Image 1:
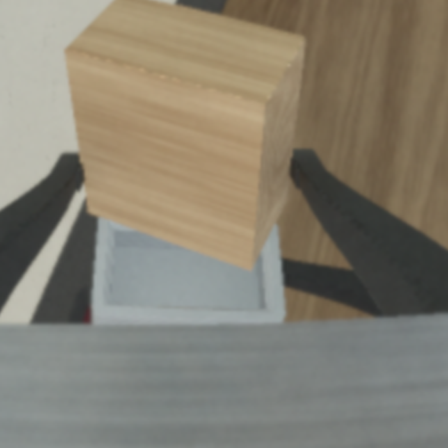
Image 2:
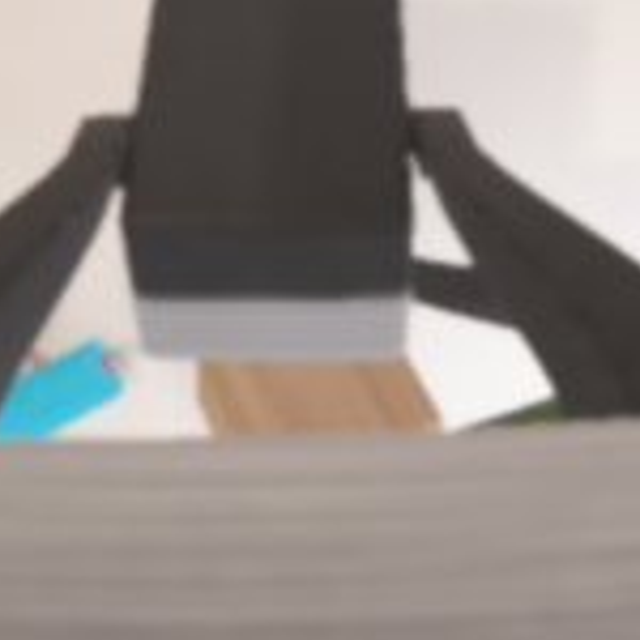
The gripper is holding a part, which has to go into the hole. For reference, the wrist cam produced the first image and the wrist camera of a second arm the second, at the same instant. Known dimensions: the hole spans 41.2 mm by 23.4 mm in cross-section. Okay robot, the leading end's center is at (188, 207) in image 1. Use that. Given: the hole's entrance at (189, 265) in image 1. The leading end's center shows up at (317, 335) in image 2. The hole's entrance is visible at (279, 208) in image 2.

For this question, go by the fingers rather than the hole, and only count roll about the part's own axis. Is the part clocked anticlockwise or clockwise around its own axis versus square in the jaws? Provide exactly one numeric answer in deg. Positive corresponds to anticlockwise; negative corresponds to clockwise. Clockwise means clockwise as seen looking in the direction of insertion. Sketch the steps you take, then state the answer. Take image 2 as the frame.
Across its leading end, its midline runs from (248, 360) to (384, 311)
Square in the fingers, that would run from (242, 332) to (391, 339)
So it's rolled about 26° clockwise
Answer: -26
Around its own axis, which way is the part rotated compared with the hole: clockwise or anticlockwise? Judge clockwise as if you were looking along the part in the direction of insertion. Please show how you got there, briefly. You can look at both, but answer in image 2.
Across its leading end, its midline runs from (248, 360) to (384, 311)
Matched to the hole, that would run from (242, 332) to (391, 339)
So it's rolled about 26° clockwise
Answer: Clockwise
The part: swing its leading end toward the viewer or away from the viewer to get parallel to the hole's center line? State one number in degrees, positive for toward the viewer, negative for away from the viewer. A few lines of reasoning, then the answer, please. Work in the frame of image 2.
Leading end at (317, 335)
30 mm back along its center line: (304, 430)
If it were straight, that would be at (319, 446)
The difference has a component of 15.7 px away from the viewer
At about 4.91 px/mm, that's 15.7 / 4.91 = 3.2 mm
Its back end leans asin(3.2 / 30) = 6° that way, so its leading end points toward the viewer
Answer: -6
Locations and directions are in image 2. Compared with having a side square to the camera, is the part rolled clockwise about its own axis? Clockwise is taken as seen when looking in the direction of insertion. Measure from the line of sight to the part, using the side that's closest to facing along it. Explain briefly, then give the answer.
Across its leading end, its midline runs from (248, 360) to (384, 311)
Square to the camera, that would run from (242, 326) to (391, 345)
So it's rolled about 31° clockwise
Answer: Yes
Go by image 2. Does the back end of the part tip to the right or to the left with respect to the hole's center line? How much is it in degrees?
5° left
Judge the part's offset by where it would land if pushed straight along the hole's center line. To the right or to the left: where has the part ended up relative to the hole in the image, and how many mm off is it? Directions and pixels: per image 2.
To the right, 4.7 mm
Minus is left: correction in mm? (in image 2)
-4.7 mm
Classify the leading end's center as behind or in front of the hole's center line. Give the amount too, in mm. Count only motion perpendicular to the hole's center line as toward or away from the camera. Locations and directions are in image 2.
3.1 mm behind
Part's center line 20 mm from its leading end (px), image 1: (187, 144)
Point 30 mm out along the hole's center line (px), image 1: (201, 196)
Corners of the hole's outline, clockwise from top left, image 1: (114, 225), (261, 233), (267, 305), (110, 298)
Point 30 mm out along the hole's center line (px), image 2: (286, 346)
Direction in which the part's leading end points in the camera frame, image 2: [0.04, -0.65, -0.76]
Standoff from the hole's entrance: 31.6 mm
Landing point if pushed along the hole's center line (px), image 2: (313, 189)
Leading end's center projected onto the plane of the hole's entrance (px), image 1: (176, 278)
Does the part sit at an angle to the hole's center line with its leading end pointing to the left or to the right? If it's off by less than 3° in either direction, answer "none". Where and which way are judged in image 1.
Right
